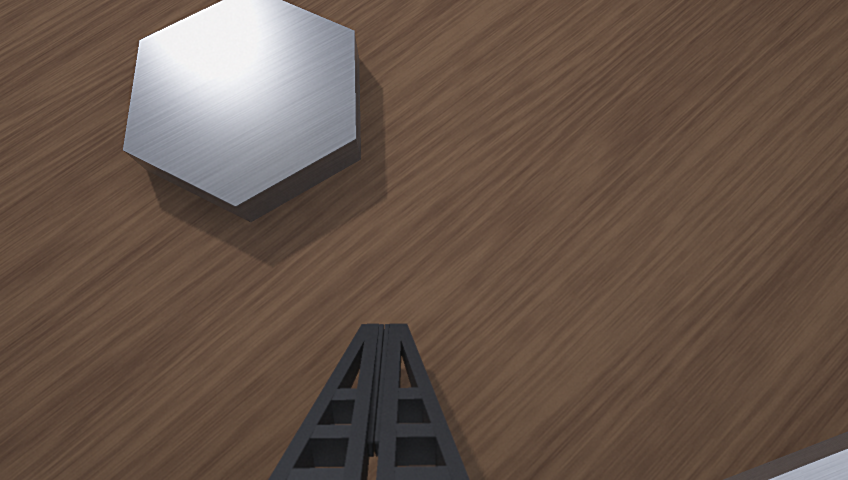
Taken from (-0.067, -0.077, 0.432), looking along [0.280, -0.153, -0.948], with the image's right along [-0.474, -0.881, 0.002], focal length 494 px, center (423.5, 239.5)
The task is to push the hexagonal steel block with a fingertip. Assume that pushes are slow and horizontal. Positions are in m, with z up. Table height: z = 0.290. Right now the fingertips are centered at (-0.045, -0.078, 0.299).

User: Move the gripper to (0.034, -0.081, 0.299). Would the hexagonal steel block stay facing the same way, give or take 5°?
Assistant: No

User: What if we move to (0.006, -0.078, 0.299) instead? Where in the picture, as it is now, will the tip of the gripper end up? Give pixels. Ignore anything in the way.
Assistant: (306, 177)
